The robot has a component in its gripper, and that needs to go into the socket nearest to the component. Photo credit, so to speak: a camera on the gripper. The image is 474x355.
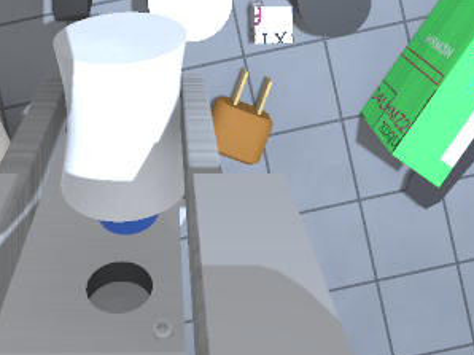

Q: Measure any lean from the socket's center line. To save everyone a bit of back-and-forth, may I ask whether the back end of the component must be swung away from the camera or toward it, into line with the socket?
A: Away
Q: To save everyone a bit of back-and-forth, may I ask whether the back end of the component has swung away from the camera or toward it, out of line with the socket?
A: Toward
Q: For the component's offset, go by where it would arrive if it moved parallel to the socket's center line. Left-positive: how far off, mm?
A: -2.6 mm
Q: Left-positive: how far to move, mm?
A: 2.6 mm
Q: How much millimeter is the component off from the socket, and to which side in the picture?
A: 2.6 mm to the right
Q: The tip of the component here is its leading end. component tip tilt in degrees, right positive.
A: 3
